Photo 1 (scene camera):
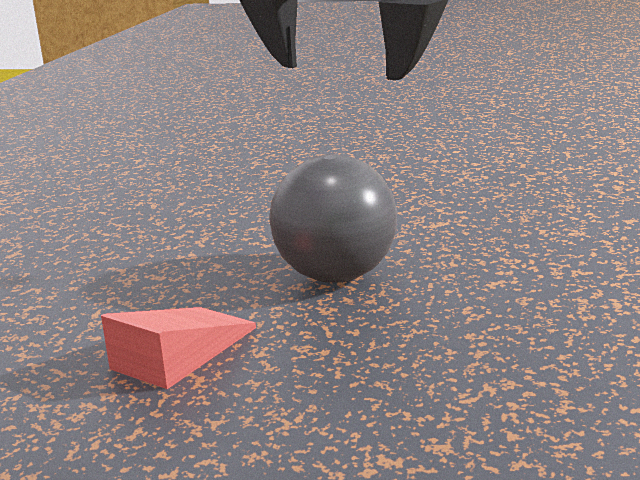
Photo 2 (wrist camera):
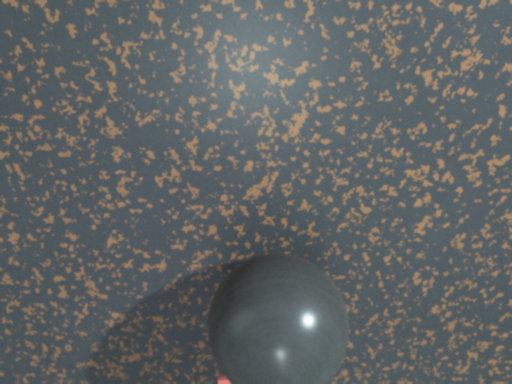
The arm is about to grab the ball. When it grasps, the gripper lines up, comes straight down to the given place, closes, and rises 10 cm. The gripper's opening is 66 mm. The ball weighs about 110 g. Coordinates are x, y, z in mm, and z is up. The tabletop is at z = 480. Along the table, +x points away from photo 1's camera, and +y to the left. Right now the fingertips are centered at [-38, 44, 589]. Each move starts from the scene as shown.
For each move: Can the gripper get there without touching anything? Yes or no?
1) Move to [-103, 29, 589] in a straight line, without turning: Yes
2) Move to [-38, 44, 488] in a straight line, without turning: No
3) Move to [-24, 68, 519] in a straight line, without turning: No
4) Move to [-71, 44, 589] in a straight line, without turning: Yes
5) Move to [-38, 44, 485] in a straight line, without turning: No
